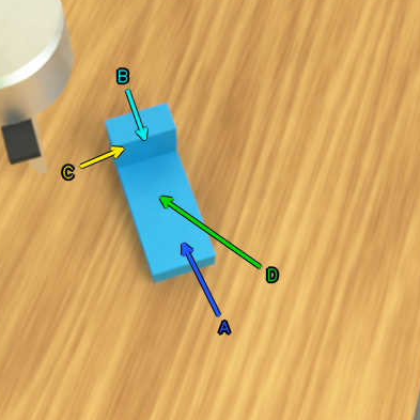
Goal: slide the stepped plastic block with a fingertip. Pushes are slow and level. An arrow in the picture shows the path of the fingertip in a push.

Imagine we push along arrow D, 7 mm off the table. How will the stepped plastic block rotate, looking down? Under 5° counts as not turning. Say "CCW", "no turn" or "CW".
CW
